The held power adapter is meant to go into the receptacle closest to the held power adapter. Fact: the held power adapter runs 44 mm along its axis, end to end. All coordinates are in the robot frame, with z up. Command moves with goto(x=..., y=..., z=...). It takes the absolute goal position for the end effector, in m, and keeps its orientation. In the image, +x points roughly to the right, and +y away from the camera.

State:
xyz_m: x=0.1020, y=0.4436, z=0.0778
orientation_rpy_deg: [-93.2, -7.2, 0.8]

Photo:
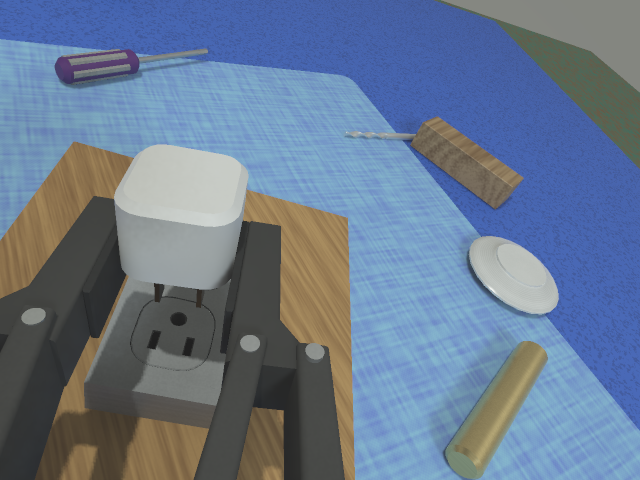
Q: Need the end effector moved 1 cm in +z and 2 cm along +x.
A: goto(x=0.1220, y=0.4436, z=0.0878)
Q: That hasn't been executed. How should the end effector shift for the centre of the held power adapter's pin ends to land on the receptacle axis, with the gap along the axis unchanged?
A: goto(x=0.1022, y=0.4472, z=0.0778)
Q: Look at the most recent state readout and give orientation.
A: [-93.2, -7.2, 0.8]
